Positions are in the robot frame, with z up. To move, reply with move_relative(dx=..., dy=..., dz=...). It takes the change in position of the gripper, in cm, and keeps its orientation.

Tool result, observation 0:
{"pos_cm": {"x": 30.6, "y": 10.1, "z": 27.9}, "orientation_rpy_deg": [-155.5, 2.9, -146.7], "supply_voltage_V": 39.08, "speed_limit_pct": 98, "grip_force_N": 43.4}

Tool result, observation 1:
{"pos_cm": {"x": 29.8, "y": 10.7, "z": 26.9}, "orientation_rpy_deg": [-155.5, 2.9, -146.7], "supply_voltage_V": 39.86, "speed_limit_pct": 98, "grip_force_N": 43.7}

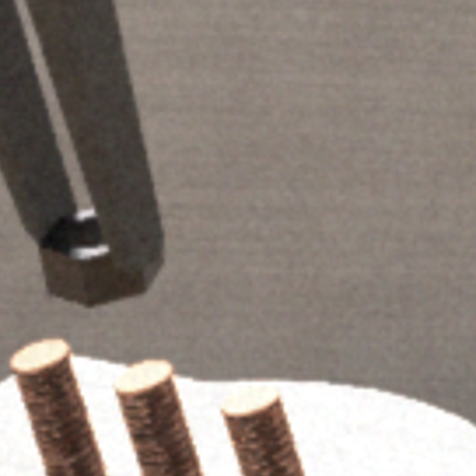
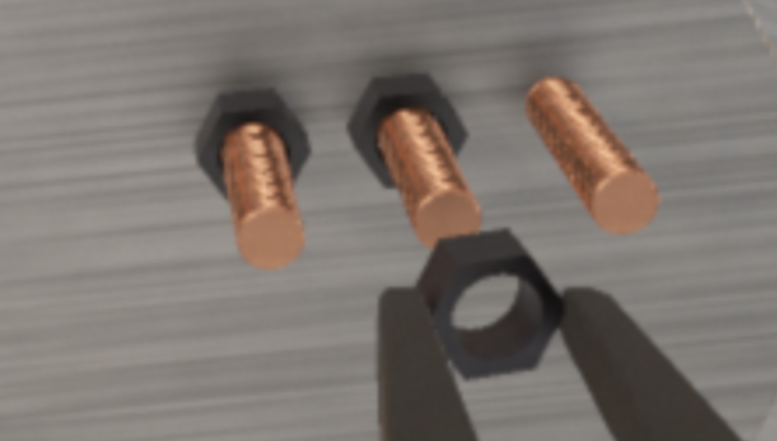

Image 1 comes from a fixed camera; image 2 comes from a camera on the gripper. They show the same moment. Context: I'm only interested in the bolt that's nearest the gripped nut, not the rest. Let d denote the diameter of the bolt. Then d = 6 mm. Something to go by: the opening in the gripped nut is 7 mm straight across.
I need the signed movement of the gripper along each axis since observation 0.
{"x": -0.8, "y": 0.6, "z": -1.0}
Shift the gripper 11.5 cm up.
move_relative(dx=0.0, dy=0.0, dz=11.5)
